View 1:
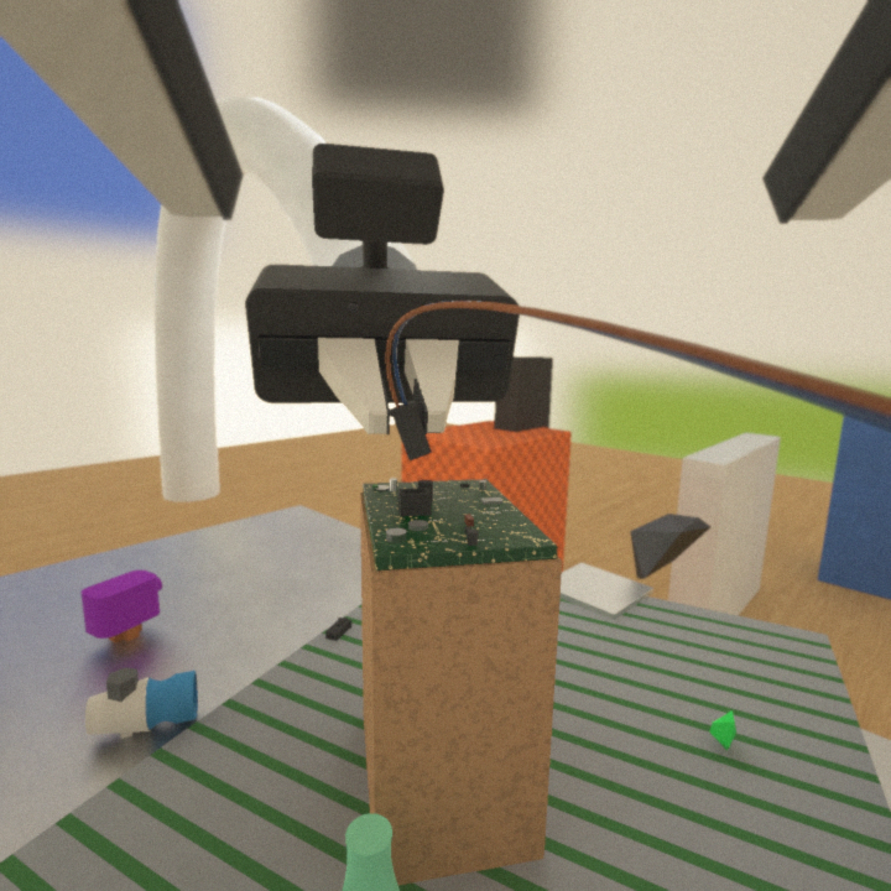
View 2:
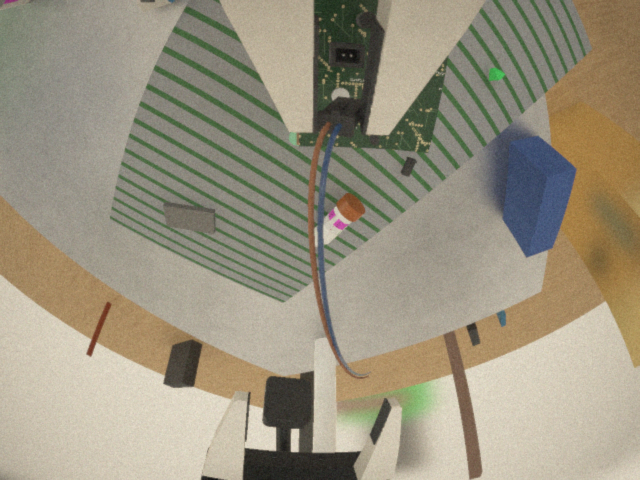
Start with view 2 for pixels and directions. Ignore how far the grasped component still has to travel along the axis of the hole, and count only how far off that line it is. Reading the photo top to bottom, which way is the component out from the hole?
Toward the bottom
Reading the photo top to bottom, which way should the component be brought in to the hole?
Toward the top
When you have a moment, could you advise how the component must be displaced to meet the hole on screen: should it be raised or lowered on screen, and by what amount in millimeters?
Raised, 15.3 mm
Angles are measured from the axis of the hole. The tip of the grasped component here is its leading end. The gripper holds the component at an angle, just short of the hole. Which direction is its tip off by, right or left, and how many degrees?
Right, 20 degrees
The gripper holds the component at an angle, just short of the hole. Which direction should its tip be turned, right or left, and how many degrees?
Left, 20 degrees
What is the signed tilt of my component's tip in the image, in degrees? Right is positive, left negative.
20°
